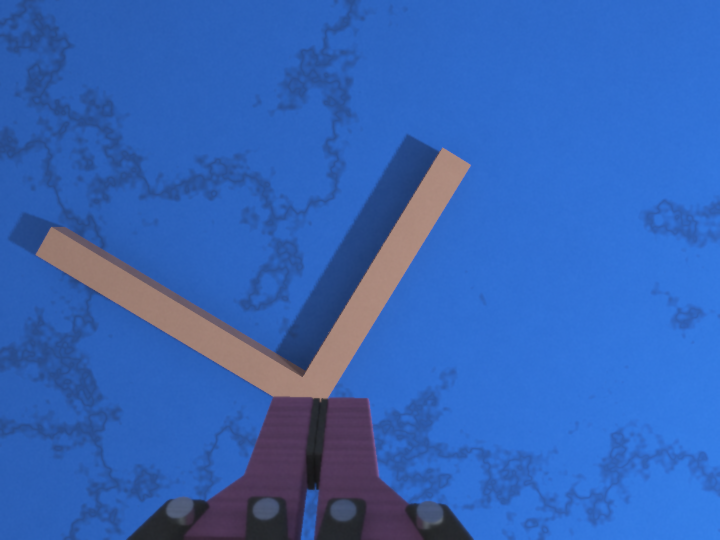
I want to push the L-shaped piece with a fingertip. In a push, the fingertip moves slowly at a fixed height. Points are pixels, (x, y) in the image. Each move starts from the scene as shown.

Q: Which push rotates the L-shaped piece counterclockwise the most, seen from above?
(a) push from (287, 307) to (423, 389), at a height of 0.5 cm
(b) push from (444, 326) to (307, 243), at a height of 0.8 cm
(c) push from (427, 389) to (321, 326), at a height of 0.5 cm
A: (b)
